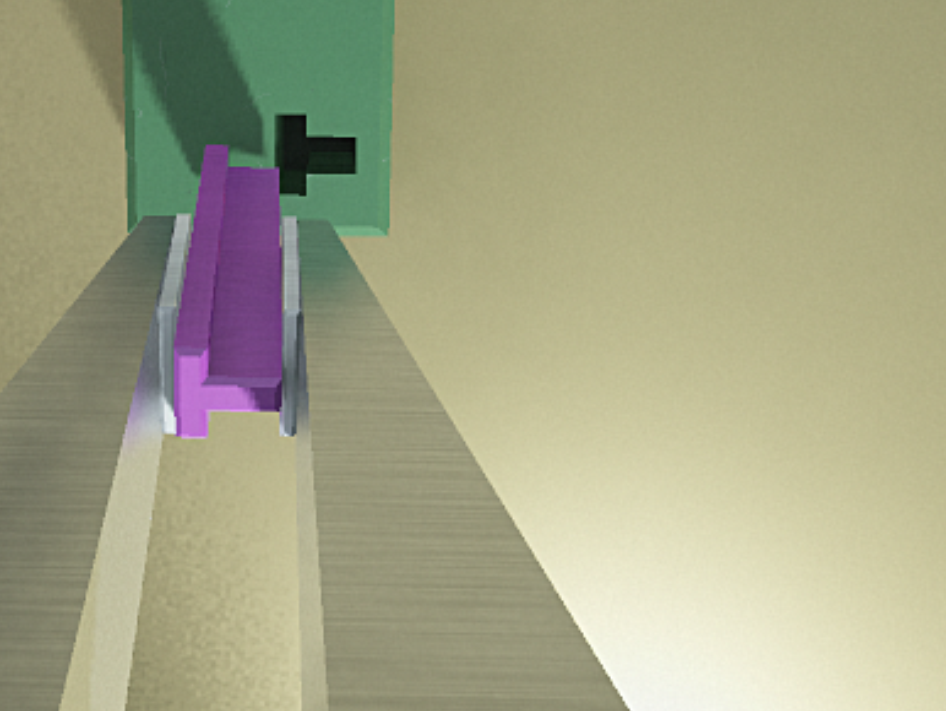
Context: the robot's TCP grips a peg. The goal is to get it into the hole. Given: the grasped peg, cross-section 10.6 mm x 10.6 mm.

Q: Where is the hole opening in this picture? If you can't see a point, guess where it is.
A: x=315, y=155

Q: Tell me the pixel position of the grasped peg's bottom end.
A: x=242, y=178

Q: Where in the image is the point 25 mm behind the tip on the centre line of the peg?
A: x=237, y=256

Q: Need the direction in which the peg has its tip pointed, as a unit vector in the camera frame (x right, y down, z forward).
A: [0.00, -0.44, 0.90]

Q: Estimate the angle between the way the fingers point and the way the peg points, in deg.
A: 0

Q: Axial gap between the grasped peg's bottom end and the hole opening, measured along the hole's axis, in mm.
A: Hard to tell from nearly end-on: about 0 to 12 mm. A look from the side would help.

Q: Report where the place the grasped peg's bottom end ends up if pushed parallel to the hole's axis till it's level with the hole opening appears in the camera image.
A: x=244, y=175

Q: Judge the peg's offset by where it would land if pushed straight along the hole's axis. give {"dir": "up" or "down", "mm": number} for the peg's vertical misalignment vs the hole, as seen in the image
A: {"dir": "down", "mm": 3.0}

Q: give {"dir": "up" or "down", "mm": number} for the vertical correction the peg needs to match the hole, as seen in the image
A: {"dir": "up", "mm": 3.0}

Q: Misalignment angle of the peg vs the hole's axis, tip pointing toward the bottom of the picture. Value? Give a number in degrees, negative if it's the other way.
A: -15

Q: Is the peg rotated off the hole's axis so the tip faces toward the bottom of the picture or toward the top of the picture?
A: up

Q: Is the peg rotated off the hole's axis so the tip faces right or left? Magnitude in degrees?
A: 3° left

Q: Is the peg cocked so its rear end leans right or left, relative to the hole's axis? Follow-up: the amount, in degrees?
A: 3° right
